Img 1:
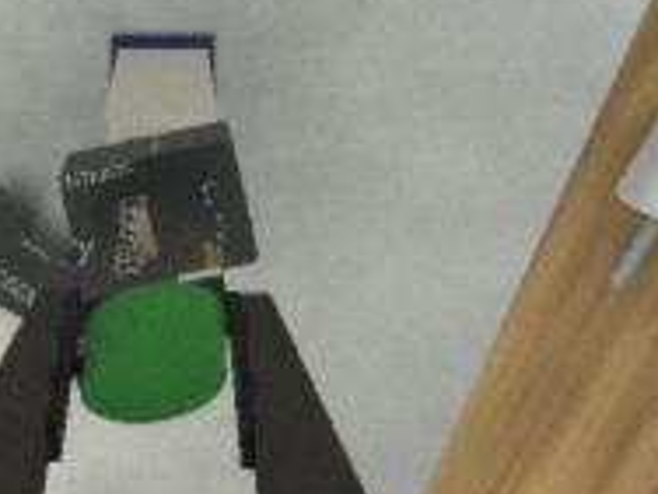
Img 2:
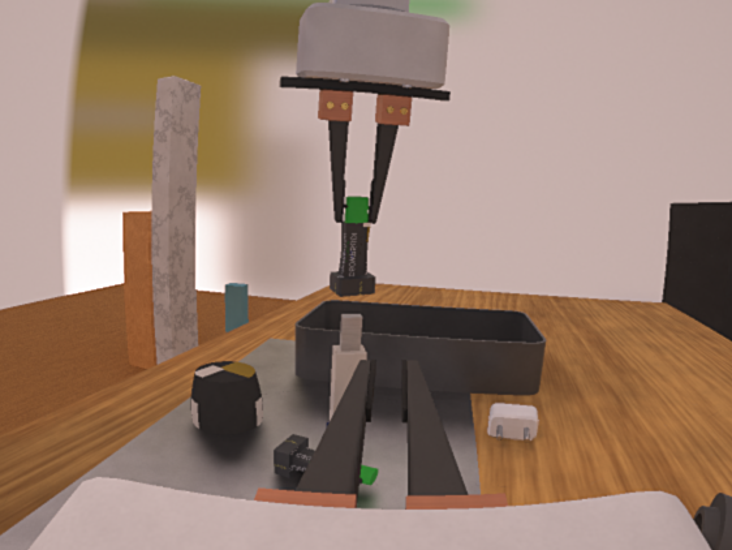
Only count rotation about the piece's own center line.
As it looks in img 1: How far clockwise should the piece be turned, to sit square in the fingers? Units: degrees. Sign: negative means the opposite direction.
13
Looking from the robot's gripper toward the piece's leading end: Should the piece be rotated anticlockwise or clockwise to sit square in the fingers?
clockwise
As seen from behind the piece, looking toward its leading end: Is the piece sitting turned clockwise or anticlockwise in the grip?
anticlockwise
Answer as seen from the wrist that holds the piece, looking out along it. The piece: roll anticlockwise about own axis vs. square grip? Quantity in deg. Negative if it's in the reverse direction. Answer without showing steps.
13
